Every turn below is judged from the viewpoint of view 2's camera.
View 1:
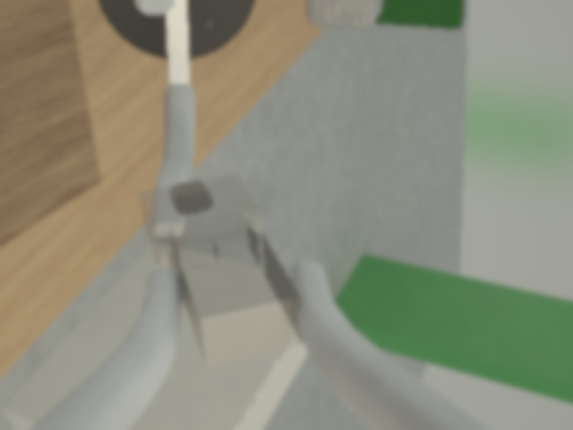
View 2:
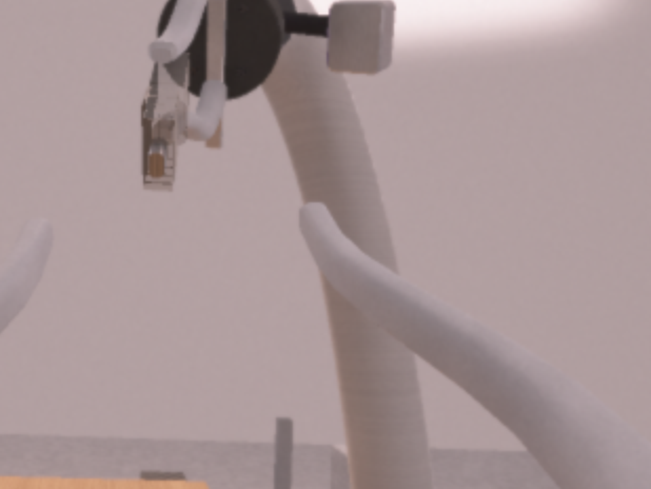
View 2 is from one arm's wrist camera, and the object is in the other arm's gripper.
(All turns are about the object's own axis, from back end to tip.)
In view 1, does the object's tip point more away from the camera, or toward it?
away
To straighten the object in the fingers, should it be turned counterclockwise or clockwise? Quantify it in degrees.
counterclockwise, 2.0°
